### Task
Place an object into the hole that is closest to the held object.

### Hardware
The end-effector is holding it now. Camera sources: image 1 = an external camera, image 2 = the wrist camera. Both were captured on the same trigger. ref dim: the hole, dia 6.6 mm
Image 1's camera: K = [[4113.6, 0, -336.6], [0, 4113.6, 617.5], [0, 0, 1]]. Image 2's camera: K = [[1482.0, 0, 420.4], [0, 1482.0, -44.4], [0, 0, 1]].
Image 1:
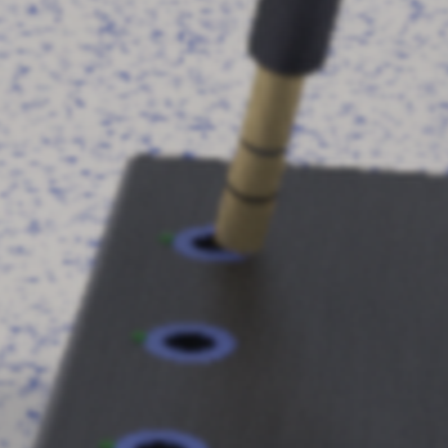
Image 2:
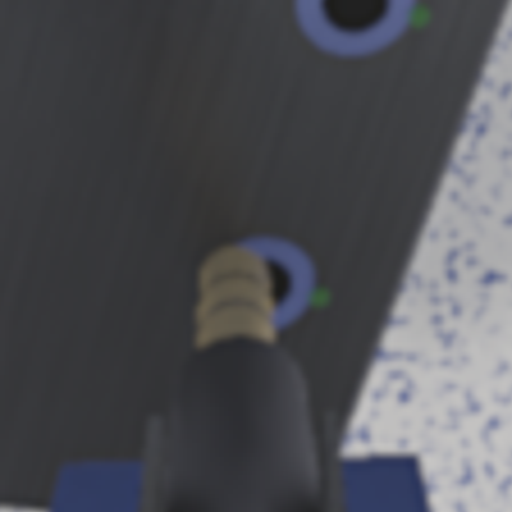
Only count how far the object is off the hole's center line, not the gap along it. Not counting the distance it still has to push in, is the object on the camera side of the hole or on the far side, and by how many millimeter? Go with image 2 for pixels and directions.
On the camera side, 2.3 mm.
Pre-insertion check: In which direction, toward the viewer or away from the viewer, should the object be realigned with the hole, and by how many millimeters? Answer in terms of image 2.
Away from the viewer, 2.3 mm
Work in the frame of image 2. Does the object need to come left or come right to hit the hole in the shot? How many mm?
Right, 2.1 mm
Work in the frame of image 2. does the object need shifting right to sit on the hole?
yes
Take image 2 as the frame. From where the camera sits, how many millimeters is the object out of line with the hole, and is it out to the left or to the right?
2.1 mm, to the left
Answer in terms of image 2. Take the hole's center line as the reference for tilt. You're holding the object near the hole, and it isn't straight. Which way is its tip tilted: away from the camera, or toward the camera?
away
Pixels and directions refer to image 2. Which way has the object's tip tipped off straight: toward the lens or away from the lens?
Away from the lens, by 18°.
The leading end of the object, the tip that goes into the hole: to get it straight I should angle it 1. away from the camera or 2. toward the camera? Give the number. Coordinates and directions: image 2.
2
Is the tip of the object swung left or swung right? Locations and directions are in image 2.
It's swung right.
